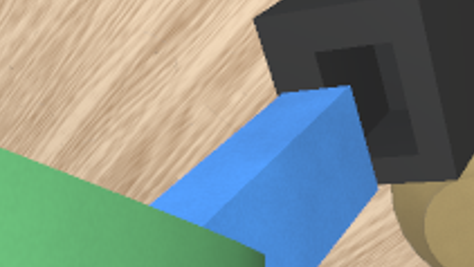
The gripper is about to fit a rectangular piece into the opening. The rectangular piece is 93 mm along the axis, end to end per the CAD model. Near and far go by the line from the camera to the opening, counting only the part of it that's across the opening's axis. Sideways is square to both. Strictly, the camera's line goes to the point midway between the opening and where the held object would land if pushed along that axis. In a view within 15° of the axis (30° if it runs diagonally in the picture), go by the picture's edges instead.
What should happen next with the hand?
It's lined up and straight, so guide it straight in.
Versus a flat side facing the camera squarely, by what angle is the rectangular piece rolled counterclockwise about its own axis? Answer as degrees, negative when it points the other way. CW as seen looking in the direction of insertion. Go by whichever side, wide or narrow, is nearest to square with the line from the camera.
-34.9
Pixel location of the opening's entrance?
(367, 104)
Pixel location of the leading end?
(333, 139)
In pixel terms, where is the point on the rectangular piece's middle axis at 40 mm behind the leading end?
(252, 223)
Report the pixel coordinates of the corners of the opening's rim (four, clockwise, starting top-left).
(314, 52), (391, 41), (419, 155), (345, 160)
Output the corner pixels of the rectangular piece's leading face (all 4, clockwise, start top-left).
(290, 95), (349, 89), (374, 183), (318, 186)
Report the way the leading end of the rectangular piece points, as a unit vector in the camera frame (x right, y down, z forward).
[0.36, -0.55, 0.75]
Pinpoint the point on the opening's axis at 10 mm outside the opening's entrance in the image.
(352, 120)
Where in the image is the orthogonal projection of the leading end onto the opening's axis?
(335, 137)
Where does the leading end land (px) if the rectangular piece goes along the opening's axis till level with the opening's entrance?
(364, 107)
